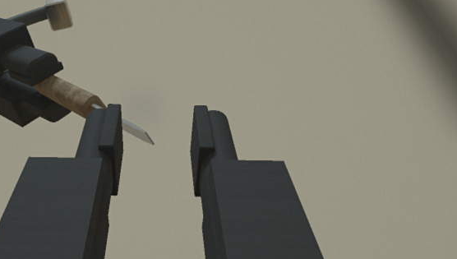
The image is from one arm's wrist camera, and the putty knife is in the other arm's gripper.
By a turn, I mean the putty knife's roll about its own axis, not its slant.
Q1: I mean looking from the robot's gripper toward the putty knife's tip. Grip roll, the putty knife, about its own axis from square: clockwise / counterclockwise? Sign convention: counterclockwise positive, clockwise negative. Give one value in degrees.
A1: -18

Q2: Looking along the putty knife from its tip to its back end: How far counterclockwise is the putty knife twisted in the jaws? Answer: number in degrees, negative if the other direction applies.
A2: +18
